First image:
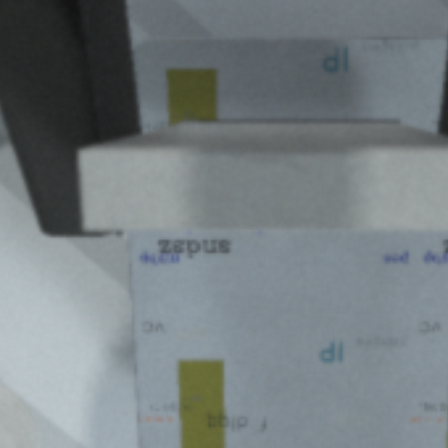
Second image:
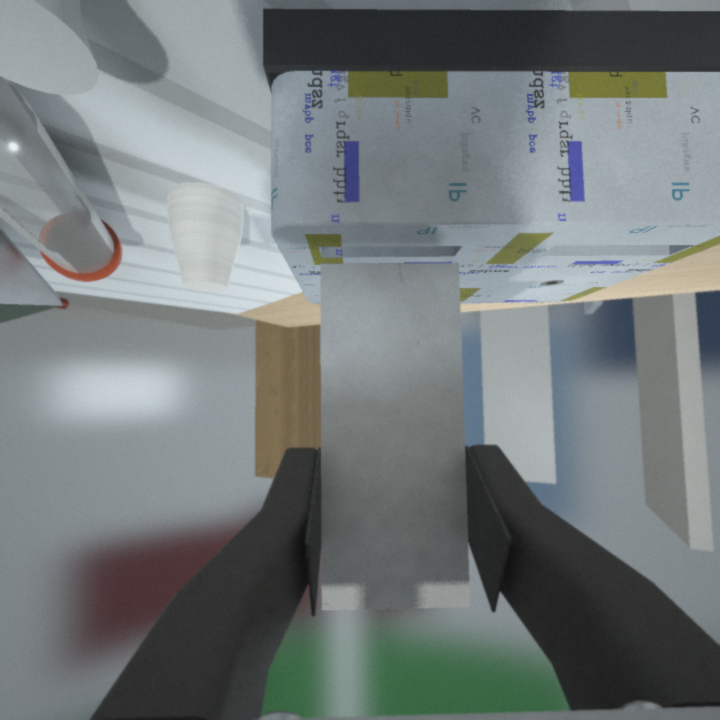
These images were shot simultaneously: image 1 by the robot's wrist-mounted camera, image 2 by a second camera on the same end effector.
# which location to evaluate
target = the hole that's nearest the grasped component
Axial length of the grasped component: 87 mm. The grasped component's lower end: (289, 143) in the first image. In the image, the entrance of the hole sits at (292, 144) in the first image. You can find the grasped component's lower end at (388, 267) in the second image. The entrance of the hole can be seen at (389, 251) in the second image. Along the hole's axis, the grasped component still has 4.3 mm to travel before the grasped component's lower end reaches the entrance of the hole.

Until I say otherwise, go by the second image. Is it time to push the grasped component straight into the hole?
Yes. It's lined up and straight, so guide it straight in.
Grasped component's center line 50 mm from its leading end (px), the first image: (289, 163)
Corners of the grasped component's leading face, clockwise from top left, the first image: (182, 122), (397, 122), (395, 163), (184, 163)
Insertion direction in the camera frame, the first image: [0.00, -0.33, 0.95]
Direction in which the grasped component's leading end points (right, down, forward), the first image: [0.00, -0.32, 0.95]
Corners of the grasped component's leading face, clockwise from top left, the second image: (320, 263), (458, 262), (452, 270), (322, 271)
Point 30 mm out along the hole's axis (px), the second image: (391, 361)
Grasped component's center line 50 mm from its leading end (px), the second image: (392, 454)
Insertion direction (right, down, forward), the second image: [-0.01, -1.00, 0.07]
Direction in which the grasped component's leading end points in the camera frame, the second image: [-0.01, -1.00, 0.07]
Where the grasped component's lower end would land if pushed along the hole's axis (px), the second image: (388, 251)
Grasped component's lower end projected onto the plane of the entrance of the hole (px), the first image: (289, 142)
